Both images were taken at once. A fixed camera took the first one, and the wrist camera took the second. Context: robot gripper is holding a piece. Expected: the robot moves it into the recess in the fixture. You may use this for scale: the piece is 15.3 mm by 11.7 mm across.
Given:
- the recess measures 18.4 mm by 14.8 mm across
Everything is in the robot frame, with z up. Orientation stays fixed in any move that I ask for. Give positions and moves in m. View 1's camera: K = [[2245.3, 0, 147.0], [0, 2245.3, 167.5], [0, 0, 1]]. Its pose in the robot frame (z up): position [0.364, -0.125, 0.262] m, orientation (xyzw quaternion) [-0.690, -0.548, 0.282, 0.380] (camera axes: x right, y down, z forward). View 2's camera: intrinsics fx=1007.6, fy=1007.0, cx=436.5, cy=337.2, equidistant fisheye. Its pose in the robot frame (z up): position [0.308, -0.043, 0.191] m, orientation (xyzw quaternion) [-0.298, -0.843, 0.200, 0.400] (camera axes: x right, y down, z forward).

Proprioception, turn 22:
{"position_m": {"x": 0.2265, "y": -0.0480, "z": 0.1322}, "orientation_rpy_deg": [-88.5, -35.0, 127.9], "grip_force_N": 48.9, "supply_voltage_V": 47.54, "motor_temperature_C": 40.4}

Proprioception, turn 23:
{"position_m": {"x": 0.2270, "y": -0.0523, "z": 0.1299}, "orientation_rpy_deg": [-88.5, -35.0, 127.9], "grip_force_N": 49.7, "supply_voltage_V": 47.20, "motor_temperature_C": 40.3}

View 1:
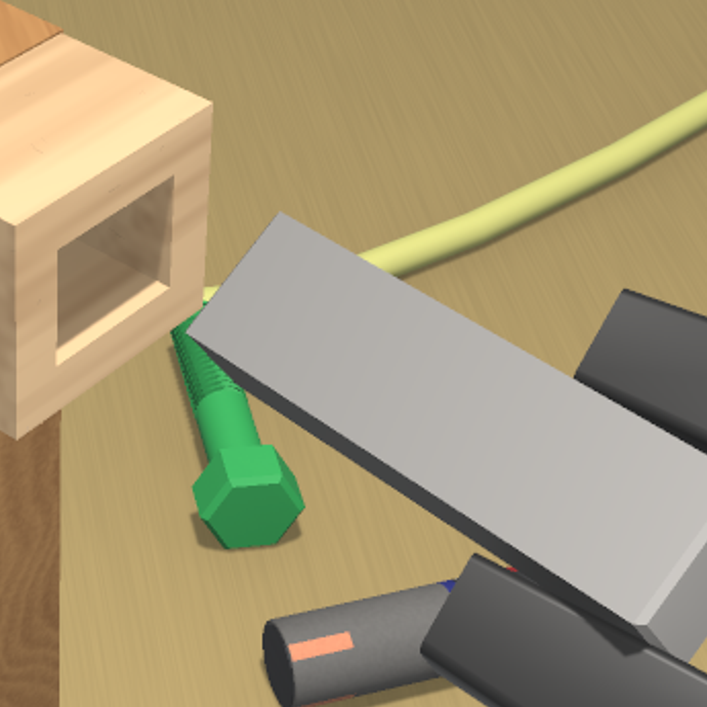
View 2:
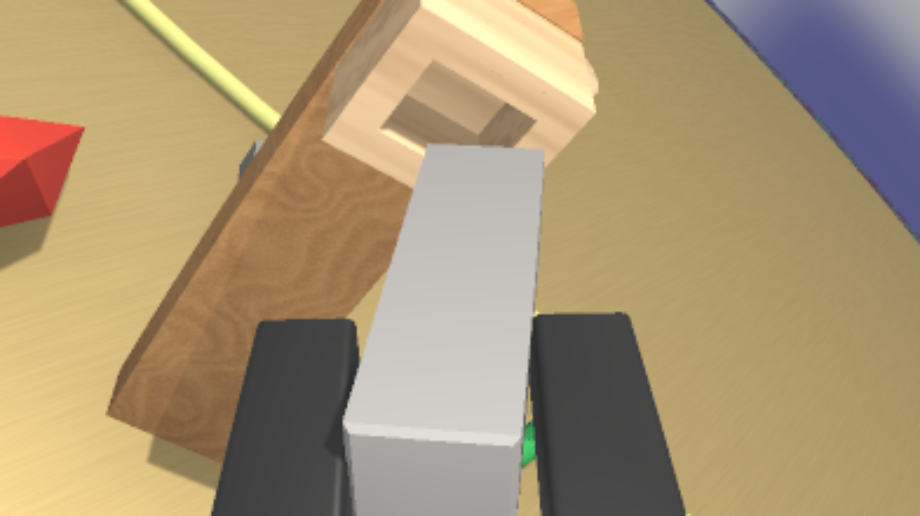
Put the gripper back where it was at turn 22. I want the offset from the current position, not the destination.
{"x": -0.0005, "y": 0.0043, "z": 0.0023}

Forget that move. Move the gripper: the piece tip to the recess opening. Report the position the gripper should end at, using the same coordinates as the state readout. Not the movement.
{"x": 0.2154, "y": -0.0637, "z": 0.1267}
